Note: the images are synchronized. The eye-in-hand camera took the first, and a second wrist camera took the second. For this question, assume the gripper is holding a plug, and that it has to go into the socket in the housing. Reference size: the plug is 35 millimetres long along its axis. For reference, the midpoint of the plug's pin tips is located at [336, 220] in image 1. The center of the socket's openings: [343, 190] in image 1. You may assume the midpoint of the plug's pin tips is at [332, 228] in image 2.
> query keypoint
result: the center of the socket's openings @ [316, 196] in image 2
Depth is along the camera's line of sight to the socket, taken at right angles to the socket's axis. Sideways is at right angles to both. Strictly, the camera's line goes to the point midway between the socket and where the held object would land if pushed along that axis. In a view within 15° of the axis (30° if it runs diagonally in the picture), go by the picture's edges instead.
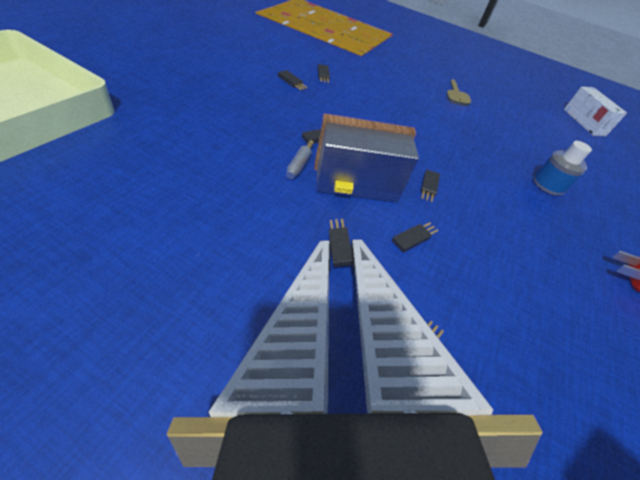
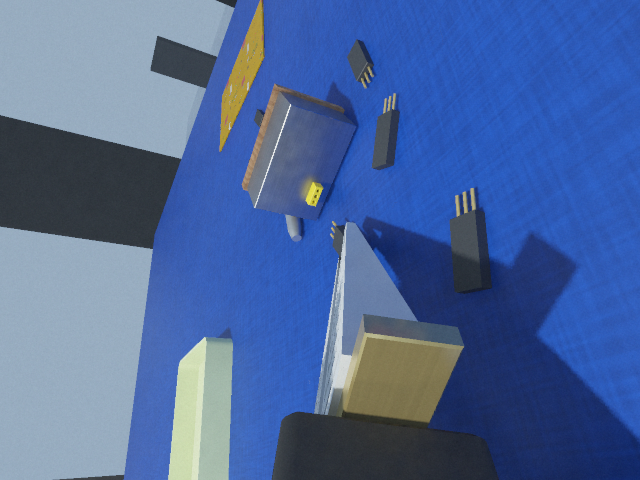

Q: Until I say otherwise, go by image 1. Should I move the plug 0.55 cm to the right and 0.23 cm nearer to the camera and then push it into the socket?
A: No. Tilt the plug's back end 6 degrees to the left, pivoting on its tip. Twist it 13 degrees clockwise, as seen from its back end. Then make that move, and guide it straight in.
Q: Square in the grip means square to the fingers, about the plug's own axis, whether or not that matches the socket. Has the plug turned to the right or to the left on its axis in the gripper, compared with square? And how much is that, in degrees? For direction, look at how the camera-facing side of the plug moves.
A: 0 degrees
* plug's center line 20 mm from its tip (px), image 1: [340, 244]
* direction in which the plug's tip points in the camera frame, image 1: [-0.09, -0.75, 0.65]
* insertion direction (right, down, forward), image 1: [0.02, -0.76, 0.65]
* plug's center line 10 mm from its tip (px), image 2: [338, 236]
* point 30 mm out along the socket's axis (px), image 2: [333, 224]
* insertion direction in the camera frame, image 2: [-0.29, -0.54, 0.79]
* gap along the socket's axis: 2.50 cm
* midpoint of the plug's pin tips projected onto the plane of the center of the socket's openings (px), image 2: [318, 205]
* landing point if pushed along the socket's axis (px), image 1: [335, 193]
